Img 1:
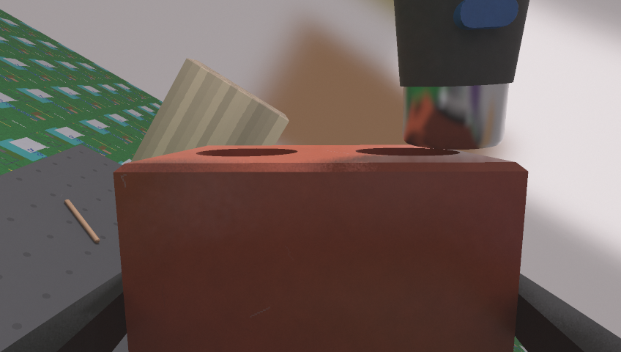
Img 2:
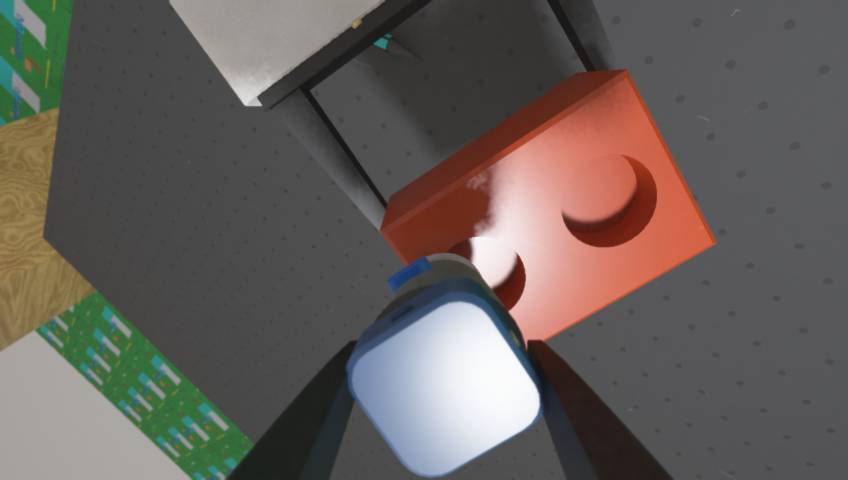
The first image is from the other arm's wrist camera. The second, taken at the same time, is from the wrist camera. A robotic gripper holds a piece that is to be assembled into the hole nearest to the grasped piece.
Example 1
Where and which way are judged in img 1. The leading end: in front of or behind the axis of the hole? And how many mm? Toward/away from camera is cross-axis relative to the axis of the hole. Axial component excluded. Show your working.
Img 1: leading end at (450, 140), hole at (405, 151)
Img 2: leading end at (444, 292), hole at (480, 280)
Let g be the gap along the axis, d the offset away from img 1's camera, and s the offset to the right in img 1
s ≈ 13.7 mm
In img 1 it looks 3.6 mm out along the axis: 1.0 g + 0.08 d = 3.6
In img 2 it looks 0.7 mm out along the axis: 0.39 g + 0.92 d + 0.01 s = 0.7
Solving: g = 3.7 mm, d = -0.9 mm
=> in front, 0.9 mm
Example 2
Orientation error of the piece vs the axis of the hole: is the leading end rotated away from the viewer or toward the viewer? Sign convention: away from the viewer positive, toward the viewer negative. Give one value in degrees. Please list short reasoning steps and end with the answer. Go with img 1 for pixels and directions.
Leading end at (450, 140)
30 mm back along its center line: (456, 39)
If it were straight, that would be at (455, 41)
The difference has a component of 2.9 px toward the viewer
At about 0.74 px/mm, that's 2.9 / 0.74 = 3.9 mm
Its tail end leans asin(3.9 / 30) = 7° that way, so its leading end points away from the viewer
=> 7
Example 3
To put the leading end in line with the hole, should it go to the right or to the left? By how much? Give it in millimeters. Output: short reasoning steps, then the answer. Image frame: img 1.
Leading end at (450, 140), hole at (405, 151)
Gap along the axis ≈ 3.7 mm
Pushed straight in, it lands at (450, 152)
Its miss has a component of 44.1 px to the right
Scale that way ≈ 3.23 px/mm
Offset = 44.1 / 3.23 = 13.7 mm
=> left, 13.7 mm
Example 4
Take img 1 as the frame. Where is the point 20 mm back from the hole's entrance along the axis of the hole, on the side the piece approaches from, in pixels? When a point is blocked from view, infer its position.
(407, 89)
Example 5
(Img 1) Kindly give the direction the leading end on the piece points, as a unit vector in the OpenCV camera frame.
[0.05, 0.96, 0.27]
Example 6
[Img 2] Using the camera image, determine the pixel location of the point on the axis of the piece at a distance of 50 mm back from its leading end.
(444, 345)
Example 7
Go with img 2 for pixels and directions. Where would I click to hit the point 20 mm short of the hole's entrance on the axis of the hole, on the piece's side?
(486, 303)
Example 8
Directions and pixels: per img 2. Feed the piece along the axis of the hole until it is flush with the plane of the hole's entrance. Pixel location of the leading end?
(443, 288)
